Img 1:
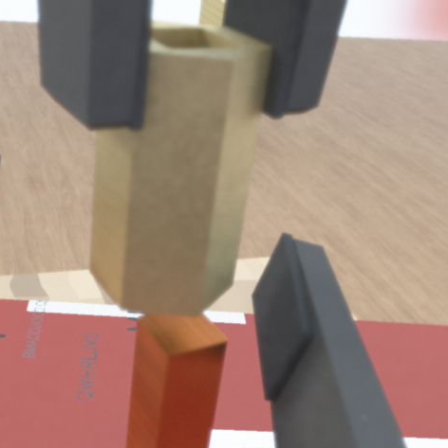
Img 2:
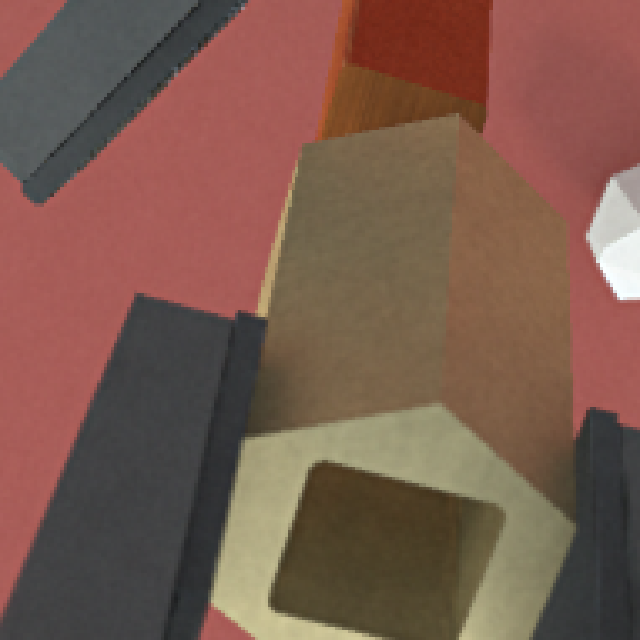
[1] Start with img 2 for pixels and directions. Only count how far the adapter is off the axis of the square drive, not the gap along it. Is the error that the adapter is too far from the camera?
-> Yes
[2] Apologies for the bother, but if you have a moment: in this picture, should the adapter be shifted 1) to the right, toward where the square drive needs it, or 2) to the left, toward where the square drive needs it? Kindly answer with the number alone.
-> 2
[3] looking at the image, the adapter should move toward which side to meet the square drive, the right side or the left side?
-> the left side
